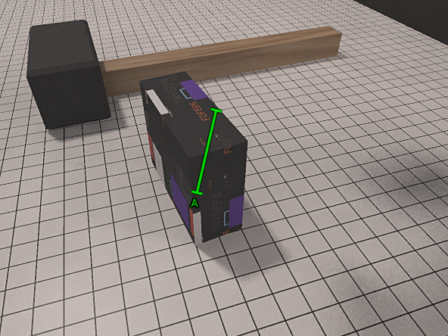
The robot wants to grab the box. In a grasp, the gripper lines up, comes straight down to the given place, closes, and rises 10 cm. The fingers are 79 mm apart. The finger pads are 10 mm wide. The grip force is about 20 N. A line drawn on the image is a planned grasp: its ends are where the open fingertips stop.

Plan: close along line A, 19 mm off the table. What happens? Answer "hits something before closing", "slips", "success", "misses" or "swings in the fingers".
hits something before closing
